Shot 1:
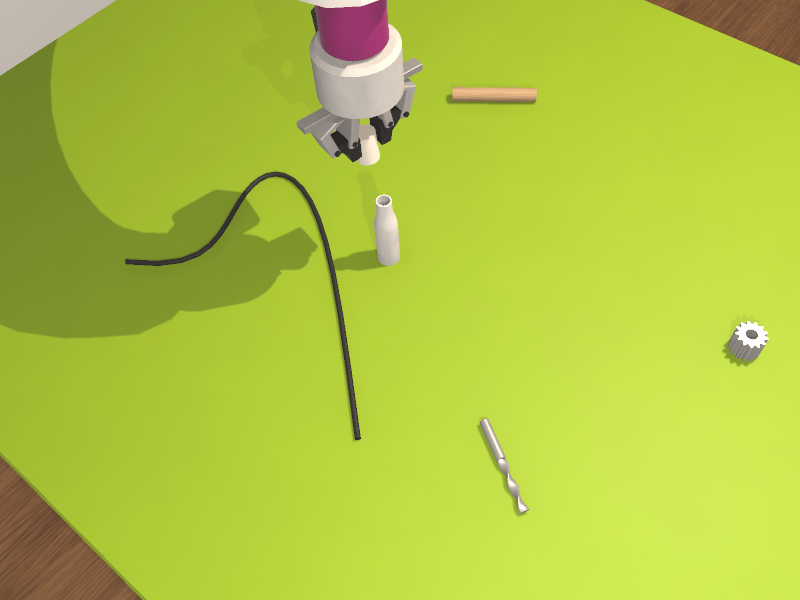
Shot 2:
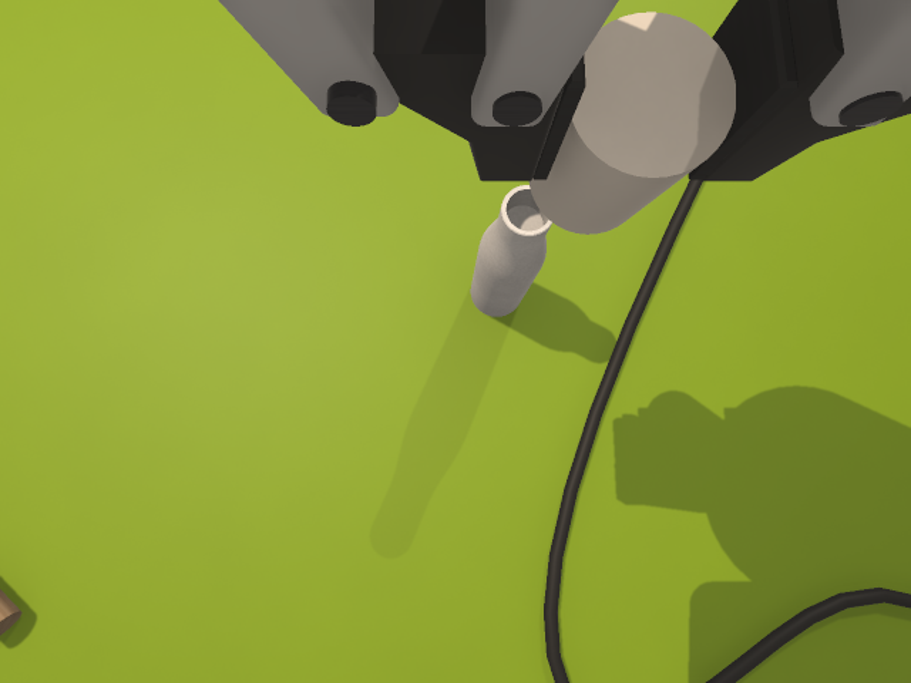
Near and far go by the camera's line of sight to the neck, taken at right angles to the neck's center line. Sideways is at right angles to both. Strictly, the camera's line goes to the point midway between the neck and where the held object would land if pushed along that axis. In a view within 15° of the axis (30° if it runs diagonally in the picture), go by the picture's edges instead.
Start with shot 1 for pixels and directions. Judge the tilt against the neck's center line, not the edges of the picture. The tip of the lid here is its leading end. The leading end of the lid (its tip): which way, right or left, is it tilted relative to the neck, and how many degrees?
Right, 4°
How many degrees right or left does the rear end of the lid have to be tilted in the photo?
4° right.
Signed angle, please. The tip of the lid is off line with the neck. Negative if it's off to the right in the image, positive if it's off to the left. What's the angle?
-4°
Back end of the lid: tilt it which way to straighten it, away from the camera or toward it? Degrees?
Toward the camera, 6°
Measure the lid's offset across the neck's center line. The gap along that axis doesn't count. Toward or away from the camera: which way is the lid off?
Away from the camera
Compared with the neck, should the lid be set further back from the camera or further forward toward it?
Further forward
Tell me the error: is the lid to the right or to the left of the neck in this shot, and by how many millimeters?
To the left, 8 millimeters
